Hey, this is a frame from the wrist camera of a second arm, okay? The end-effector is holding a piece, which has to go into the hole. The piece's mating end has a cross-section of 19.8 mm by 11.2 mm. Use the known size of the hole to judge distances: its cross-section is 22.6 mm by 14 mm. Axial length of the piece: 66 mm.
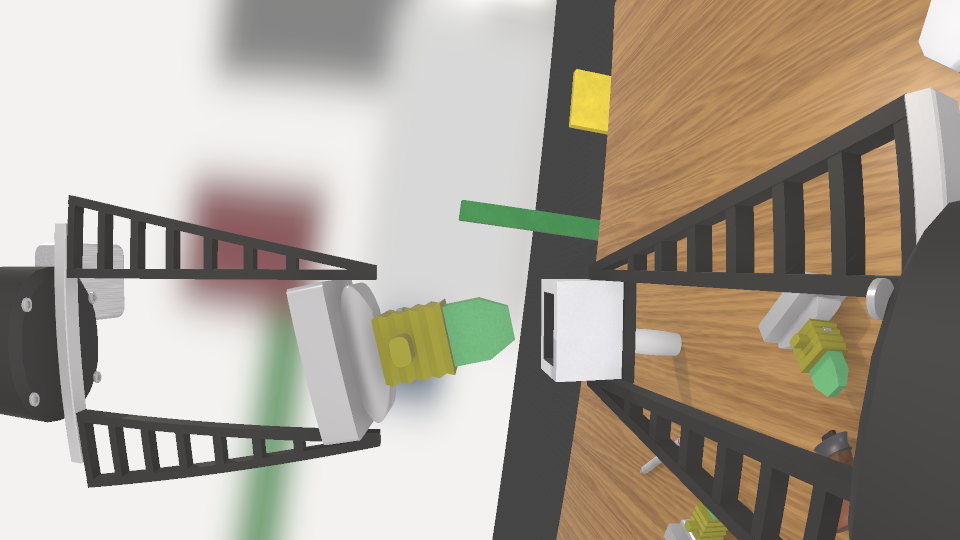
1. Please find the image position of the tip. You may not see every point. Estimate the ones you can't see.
x=511, y=322
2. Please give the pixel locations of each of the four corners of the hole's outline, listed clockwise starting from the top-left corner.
x=544, y=292, x=553, y=295, x=553, y=365, x=543, y=358
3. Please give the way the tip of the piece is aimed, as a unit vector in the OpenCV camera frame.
[0.98, -0.20, -0.01]
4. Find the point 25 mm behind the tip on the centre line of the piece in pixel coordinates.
x=437, y=337
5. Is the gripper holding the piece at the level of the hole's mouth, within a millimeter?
no
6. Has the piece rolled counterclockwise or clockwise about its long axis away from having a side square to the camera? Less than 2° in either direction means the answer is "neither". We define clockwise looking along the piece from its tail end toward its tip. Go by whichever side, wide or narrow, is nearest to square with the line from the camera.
clockwise
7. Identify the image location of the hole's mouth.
x=548, y=327
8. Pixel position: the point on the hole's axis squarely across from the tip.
x=512, y=328
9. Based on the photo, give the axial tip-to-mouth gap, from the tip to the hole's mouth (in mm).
12.1
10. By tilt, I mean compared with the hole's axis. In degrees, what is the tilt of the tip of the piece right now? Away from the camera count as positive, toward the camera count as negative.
-8°
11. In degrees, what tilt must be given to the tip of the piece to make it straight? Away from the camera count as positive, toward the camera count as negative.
+8°
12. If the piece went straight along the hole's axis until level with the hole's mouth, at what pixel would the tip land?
x=547, y=321
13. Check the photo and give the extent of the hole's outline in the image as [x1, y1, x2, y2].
[543, 292, 553, 365]
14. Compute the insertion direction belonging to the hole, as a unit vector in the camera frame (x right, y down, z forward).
[0.99, 0.00, 0.10]
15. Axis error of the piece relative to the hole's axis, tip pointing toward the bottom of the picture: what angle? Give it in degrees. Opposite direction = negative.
-11
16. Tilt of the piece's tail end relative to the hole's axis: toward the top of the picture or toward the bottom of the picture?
down
